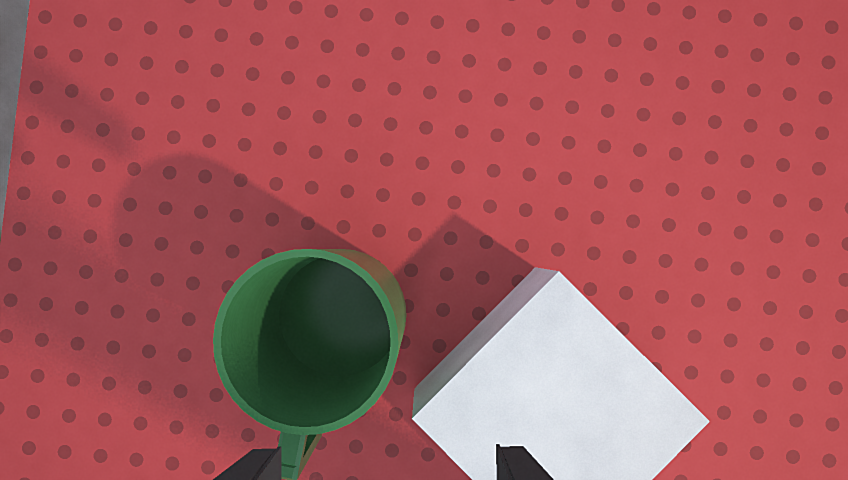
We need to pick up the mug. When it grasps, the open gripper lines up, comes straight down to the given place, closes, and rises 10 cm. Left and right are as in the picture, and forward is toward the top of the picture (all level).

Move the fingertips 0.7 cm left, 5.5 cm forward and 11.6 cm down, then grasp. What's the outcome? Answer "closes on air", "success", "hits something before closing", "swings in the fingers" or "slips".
hits something before closing

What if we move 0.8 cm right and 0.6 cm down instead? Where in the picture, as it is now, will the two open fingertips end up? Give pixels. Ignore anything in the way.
[316, 469] and [521, 467]

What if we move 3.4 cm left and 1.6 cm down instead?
[182, 452] and [371, 450]

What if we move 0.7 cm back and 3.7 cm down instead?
[314, 447] and [480, 445]

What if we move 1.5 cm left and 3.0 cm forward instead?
[225, 359] and [439, 357]

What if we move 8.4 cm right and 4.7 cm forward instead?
[608, 297] and [821, 294]

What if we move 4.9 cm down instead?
[322, 413] and [476, 411]
